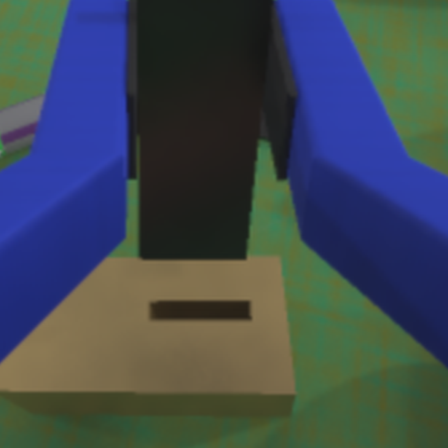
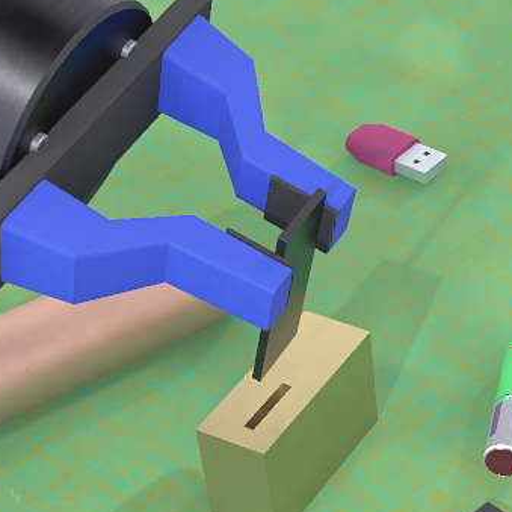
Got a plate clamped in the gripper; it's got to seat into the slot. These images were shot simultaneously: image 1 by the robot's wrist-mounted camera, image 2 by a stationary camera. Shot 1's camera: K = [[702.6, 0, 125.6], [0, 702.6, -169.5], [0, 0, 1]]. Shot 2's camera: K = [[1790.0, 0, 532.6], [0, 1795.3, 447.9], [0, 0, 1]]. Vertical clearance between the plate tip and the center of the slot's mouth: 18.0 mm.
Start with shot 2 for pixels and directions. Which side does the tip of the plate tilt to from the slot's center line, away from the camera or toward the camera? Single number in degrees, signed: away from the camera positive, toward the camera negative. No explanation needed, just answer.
+17
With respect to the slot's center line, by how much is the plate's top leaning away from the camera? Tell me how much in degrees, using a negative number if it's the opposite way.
-17
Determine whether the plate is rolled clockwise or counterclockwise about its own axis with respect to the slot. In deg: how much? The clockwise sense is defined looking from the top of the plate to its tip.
Counterclockwise, 2°
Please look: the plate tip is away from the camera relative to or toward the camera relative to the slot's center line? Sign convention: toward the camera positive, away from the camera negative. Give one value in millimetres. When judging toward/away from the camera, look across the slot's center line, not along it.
+2.6
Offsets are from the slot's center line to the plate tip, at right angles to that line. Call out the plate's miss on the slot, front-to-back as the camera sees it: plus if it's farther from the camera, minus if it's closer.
-2.6 mm
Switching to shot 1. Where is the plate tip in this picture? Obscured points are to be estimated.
(191, 254)
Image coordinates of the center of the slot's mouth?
(199, 310)
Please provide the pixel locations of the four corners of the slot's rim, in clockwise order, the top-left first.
(148, 301), (250, 300), (251, 320), (148, 320)
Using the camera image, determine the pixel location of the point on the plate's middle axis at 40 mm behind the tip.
(200, 67)
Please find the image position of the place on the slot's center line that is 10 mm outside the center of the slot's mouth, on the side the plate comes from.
(195, 296)
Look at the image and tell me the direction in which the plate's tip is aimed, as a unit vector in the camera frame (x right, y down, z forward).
[0.01, 0.90, 0.44]
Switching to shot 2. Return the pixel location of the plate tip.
(274, 355)
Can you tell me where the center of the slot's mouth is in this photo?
(268, 406)
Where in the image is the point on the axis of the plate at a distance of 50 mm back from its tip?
(300, 225)
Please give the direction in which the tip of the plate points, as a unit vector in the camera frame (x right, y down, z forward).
[-0.23, 0.52, 0.82]
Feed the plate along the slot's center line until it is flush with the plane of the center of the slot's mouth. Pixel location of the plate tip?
(282, 411)
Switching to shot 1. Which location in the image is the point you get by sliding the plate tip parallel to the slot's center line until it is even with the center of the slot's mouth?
(198, 282)
